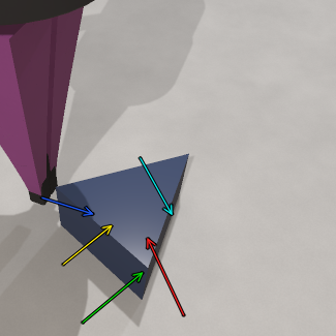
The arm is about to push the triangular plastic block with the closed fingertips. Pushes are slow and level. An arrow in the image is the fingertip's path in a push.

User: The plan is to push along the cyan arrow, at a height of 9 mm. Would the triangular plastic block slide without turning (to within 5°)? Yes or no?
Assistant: No
